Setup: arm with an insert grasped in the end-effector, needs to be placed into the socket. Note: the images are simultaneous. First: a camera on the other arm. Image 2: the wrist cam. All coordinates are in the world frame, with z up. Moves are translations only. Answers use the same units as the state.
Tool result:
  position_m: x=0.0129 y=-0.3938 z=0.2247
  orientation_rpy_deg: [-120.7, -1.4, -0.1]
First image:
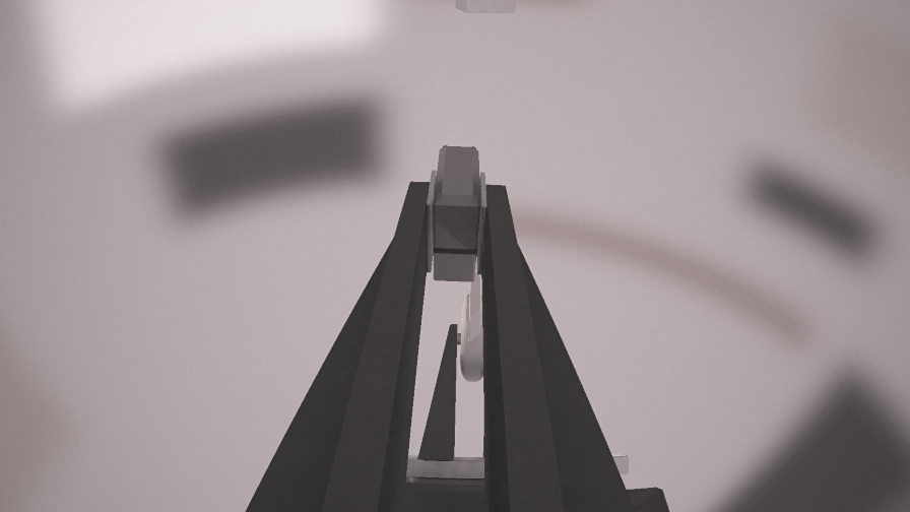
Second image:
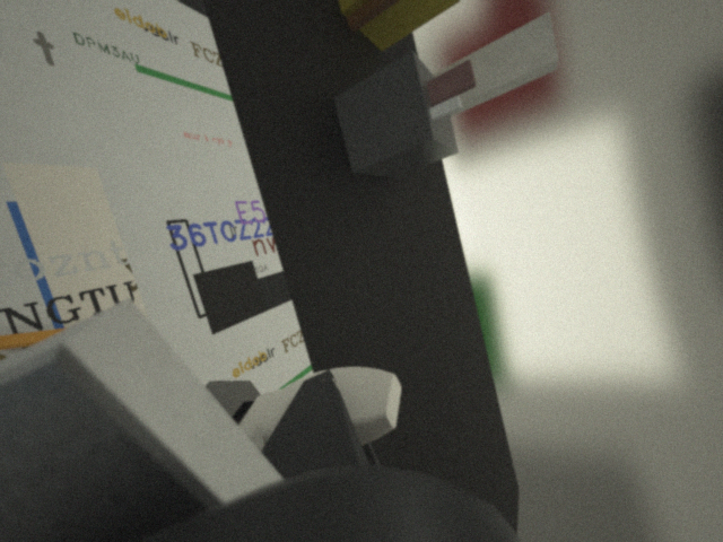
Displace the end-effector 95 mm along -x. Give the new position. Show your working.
Now at x=0.0129 y=-0.3938 z=0.2247
Move by x=-0.0950 y=0.0000 z=0.0000
x: 0.0129 - 0.0950 = -0.0821
y: -0.3938 + 0.0000 = -0.3938
z: 0.2247 + 0.0000 = 0.2247
=> x=-0.0821 y=-0.3938 z=0.2247
